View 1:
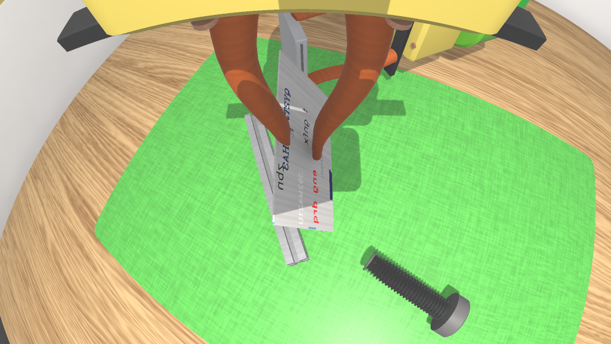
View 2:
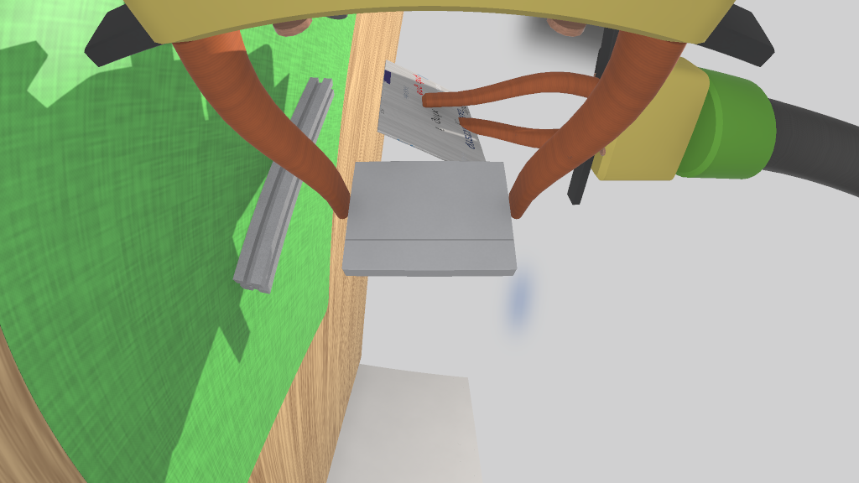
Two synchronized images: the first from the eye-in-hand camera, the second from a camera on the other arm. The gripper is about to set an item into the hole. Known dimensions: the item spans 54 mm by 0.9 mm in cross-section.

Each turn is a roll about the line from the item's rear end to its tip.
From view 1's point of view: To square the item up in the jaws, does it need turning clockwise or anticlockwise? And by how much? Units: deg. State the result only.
clockwise, 31°
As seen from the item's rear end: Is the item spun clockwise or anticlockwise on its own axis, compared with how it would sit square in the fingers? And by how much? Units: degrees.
anticlockwise, 31°
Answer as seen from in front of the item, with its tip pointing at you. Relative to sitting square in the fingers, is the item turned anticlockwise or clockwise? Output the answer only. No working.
clockwise
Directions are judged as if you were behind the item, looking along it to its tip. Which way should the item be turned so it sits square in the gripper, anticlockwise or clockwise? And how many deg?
clockwise, 31°
